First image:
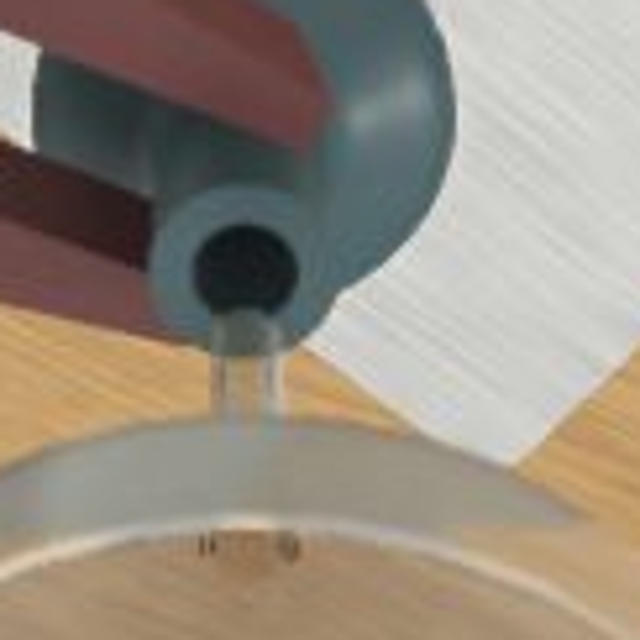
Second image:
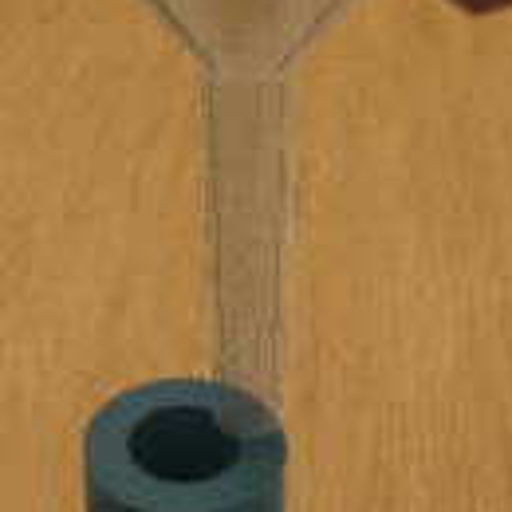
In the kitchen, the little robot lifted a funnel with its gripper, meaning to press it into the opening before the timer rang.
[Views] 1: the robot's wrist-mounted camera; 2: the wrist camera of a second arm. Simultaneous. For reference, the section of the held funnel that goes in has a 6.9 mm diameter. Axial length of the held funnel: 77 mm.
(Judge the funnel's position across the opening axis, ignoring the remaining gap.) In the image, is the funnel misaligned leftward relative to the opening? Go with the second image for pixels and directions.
No
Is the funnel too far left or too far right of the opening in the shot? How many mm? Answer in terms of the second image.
Right, 4.9 mm
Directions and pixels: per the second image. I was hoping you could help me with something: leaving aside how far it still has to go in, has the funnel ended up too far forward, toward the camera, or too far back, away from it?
back
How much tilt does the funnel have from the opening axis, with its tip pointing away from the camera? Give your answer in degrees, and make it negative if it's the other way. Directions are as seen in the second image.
+0.4
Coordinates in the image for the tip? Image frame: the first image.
[246, 339]
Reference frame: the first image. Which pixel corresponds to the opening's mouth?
[244, 273]
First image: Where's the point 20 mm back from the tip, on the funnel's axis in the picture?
[248, 464]
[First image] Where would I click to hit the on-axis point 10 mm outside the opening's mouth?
[245, 331]
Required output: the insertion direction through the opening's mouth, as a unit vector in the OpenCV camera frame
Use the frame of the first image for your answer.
[0.01, -0.28, 0.96]
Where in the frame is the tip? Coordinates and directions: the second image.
[249, 414]
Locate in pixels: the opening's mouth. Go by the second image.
[184, 443]
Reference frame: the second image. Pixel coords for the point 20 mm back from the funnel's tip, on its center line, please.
[247, 196]
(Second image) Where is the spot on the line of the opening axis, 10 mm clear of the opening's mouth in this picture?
[183, 336]
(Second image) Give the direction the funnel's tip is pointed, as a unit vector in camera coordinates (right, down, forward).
[0.03, 0.90, 0.44]
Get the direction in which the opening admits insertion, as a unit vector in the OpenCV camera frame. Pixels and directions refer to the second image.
[0.01, 0.90, 0.44]
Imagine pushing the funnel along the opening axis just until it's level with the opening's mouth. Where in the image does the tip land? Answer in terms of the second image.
[249, 418]
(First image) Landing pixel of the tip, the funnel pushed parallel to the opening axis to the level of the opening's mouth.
[246, 337]
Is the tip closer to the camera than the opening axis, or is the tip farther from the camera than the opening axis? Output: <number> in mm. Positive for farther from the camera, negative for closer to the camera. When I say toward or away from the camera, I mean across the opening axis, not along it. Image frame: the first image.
+5.7
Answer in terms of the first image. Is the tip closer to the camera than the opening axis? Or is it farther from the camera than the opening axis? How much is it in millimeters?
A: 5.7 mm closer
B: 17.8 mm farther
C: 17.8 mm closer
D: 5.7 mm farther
D
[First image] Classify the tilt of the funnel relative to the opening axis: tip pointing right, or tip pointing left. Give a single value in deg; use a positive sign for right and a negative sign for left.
0.0
